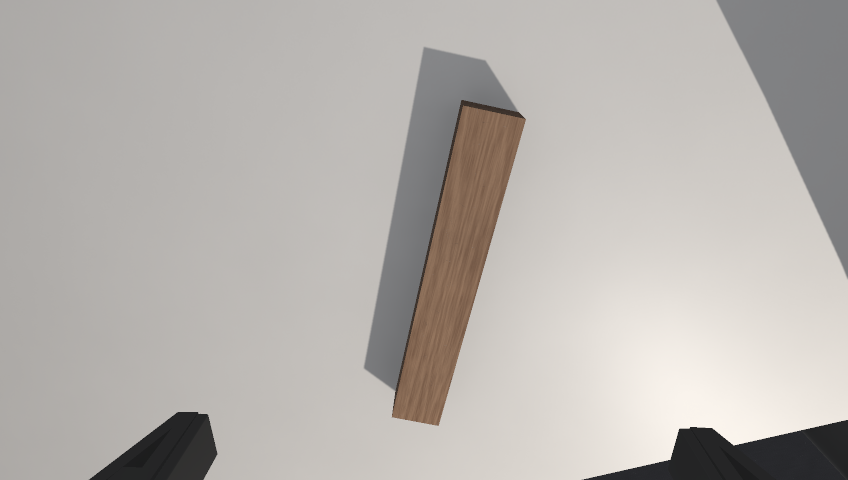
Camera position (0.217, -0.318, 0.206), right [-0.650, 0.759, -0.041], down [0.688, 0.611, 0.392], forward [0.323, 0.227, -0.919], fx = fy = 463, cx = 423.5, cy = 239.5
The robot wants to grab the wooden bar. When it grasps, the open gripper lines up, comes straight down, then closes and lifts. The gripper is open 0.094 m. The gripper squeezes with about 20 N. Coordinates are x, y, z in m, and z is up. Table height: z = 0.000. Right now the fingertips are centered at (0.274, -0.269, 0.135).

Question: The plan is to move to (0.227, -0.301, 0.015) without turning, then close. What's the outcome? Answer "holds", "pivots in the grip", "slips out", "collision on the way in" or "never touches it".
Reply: slips out

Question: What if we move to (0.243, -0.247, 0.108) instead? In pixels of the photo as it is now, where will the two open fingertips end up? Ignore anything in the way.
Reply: (402, 326) and (786, 334)

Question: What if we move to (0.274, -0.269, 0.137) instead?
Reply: (208, 442) and (677, 457)

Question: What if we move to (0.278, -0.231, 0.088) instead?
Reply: (376, 387) and (672, 396)

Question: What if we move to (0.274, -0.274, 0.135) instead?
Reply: (194, 421) and (656, 435)
